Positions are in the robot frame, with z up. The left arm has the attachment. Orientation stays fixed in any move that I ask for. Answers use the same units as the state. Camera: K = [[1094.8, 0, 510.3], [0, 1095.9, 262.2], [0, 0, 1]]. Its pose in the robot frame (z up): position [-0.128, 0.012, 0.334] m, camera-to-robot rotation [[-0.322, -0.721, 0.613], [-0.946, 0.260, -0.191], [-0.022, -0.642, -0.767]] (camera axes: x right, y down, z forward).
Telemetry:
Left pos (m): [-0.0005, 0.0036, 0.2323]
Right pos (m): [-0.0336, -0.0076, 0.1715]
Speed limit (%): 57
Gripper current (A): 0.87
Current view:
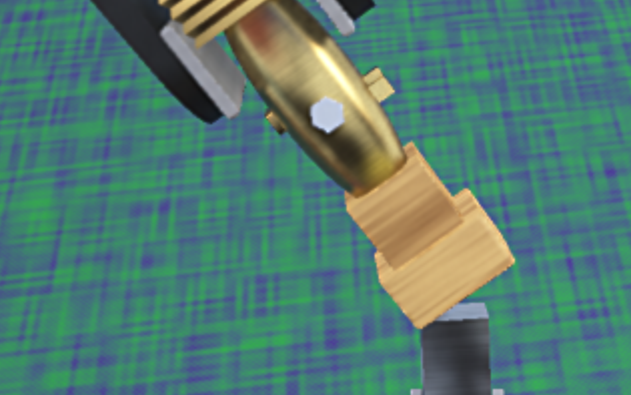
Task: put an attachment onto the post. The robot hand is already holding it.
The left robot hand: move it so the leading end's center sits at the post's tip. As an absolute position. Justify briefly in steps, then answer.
Now at [-0.0005, 0.0036, 0.2323]
Move by [-0.0018, 0.0021, -0.0050]
x: -0.0005 - 0.0018 = -0.0023
y: 0.0036 + 0.0021 = 0.0057
z: 0.2323 - 0.0050 = 0.2273
Answer: [-0.0023, 0.0057, 0.2273]

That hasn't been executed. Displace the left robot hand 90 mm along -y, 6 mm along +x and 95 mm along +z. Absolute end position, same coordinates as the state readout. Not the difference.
[0.0055, -0.0864, 0.3273]
